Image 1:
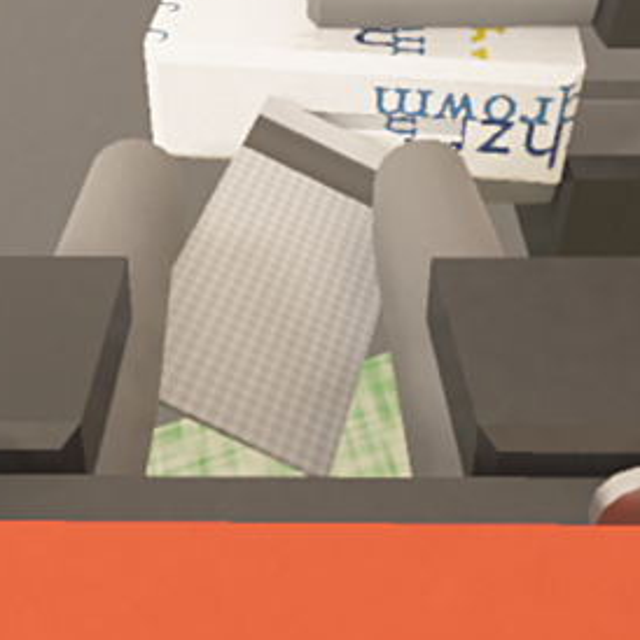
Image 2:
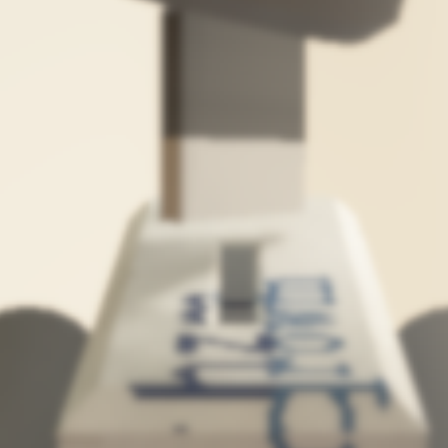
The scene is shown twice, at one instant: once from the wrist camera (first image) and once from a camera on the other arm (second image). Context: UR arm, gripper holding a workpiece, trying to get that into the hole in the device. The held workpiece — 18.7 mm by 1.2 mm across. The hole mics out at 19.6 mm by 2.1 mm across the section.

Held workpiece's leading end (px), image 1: (343, 135)
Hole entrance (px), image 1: (372, 124)
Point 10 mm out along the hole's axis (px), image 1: (367, 177)
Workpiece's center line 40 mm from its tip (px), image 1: (233, 399)
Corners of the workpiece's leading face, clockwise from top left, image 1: (269, 93), (422, 168), (418, 176), (265, 101)
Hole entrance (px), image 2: (237, 277)
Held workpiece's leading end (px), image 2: (238, 216)
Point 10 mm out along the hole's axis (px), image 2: (237, 82)
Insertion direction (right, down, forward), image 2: [0.00, 0.94, 0.34]
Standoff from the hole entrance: 2.6 mm
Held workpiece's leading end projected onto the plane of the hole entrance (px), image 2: (239, 265)
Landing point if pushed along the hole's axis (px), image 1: (345, 122)
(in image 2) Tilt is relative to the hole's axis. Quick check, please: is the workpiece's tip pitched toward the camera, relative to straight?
Yes
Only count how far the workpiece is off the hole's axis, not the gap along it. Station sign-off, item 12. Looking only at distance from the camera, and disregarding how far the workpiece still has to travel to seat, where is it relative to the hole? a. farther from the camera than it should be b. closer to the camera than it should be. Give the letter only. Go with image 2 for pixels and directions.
a
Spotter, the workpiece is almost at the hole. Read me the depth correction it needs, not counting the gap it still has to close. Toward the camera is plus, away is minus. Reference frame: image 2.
+3.0 mm
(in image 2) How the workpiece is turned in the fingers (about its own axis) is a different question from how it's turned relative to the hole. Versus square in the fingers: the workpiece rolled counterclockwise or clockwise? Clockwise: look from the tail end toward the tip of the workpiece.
Clockwise
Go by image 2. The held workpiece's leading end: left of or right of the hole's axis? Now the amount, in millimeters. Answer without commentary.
Right, 0.1 mm
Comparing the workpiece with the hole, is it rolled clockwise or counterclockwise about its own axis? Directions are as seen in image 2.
Clockwise
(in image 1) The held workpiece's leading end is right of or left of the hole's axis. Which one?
Left
